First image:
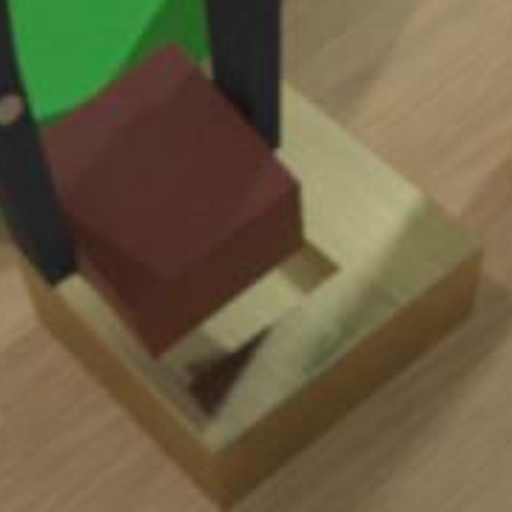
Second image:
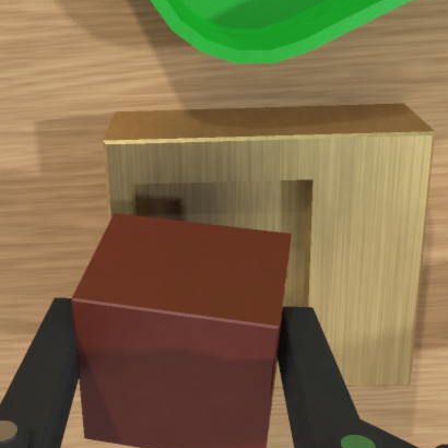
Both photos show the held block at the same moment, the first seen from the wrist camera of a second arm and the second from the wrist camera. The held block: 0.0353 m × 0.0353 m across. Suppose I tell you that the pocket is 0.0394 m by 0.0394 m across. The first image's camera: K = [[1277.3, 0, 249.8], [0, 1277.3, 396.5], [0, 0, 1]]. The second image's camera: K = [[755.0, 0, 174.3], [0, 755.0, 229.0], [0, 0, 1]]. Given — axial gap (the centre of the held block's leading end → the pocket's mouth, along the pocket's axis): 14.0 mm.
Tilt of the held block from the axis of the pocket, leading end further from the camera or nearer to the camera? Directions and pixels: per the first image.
further
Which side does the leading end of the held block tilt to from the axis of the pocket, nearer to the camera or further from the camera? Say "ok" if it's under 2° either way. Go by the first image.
further
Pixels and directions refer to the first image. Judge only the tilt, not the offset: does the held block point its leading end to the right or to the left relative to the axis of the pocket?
right
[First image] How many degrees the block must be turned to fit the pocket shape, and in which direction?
4° counterclockwise
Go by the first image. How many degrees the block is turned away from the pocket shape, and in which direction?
4° clockwise
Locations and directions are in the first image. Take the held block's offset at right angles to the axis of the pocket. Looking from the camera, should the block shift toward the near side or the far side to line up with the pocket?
Far side
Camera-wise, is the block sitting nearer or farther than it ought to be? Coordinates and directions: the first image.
nearer
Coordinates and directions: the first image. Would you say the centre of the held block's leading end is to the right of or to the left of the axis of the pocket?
left
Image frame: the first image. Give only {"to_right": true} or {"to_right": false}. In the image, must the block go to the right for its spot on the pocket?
{"to_right": true}
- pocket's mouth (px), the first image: (201, 264)
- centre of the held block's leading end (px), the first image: (172, 235)
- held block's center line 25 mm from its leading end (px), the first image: (154, 177)
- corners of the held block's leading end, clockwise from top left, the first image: (42, 223), (190, 114), (305, 247), (153, 362)
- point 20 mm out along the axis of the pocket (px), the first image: (192, 200)
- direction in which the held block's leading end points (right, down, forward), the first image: [0.07, 0.27, 0.96]
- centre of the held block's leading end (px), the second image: (199, 292)
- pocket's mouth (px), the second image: (222, 264)
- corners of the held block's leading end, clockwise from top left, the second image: (114, 212), (291, 232), (276, 366), (120, 343)
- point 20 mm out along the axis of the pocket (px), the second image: (225, 306)
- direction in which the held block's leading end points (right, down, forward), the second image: [0.20, -0.54, 0.82]
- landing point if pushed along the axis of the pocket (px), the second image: (199, 264)
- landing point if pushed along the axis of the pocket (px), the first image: (180, 279)
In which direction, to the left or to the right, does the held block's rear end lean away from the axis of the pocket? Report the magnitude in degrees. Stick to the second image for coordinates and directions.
left, 11°
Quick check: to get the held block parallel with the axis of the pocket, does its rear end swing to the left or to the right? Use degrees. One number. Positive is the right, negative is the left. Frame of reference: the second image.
11
